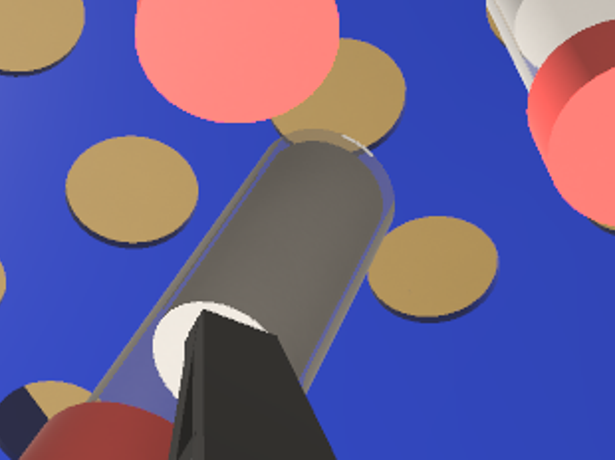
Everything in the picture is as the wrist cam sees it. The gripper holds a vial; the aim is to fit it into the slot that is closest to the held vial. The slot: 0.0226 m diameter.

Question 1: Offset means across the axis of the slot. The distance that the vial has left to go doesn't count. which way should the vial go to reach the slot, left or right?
right
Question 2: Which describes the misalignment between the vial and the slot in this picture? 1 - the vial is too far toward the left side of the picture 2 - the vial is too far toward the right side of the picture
1
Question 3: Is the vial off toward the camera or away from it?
away
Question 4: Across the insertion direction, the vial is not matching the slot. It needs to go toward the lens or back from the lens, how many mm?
Toward the lens, 0.9 mm.
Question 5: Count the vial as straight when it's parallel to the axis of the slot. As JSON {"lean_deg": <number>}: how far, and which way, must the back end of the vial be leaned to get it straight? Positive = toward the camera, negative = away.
{"lean_deg": -6.6}
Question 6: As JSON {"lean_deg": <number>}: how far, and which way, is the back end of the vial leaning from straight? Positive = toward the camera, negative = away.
{"lean_deg": 6.6}
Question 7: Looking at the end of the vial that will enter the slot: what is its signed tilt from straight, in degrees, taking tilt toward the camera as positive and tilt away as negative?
-6.6°
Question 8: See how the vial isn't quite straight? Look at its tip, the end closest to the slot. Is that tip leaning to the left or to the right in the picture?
Right
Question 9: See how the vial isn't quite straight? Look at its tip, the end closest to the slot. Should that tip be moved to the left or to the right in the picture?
Left
